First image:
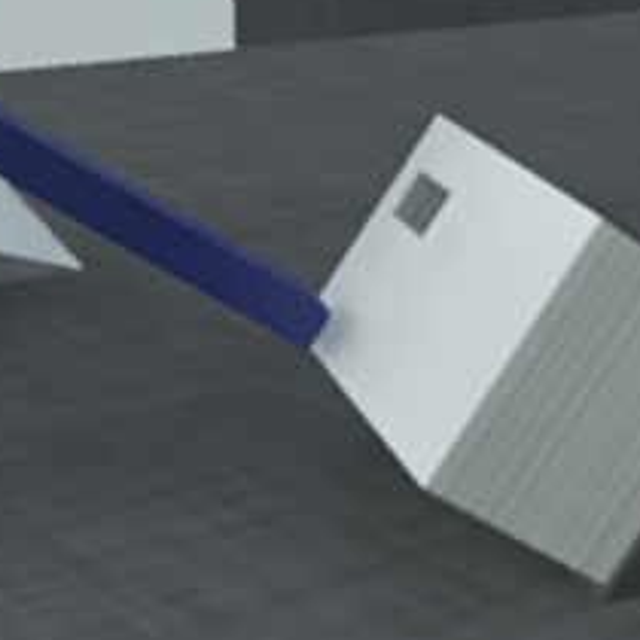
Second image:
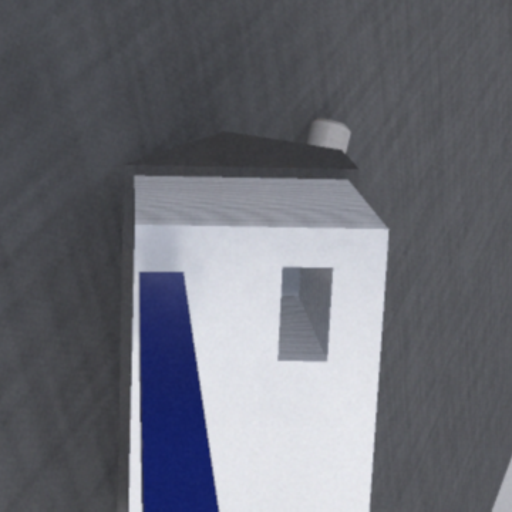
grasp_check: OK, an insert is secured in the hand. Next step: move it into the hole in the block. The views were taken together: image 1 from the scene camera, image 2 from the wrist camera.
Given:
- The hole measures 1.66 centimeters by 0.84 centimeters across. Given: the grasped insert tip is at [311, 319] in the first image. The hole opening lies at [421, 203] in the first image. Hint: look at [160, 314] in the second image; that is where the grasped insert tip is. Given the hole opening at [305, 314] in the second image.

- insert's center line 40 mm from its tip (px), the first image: [77, 185]
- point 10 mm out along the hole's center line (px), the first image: [368, 169]
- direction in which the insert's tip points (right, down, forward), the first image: [0.73, 0.46, 0.51]
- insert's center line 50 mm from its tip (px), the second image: [174, 493]
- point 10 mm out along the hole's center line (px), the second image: [316, 340]
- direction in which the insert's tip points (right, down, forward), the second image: [0.00, -0.19, 0.98]
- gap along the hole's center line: 4 mm
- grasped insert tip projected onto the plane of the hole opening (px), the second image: [160, 304]
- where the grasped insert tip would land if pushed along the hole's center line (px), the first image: [333, 332]
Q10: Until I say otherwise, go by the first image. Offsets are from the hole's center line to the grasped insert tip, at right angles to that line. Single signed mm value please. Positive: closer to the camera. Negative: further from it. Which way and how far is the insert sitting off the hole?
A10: -3
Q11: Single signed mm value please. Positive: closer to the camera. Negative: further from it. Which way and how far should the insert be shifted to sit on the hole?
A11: 3
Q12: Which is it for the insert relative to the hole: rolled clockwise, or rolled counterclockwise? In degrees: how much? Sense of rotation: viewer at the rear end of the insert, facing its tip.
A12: counterclockwise, 1°
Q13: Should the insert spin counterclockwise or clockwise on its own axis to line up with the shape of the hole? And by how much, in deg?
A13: clockwise, 1°
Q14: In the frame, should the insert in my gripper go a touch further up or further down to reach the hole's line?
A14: up
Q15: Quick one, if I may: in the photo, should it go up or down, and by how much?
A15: Up, 24 mm
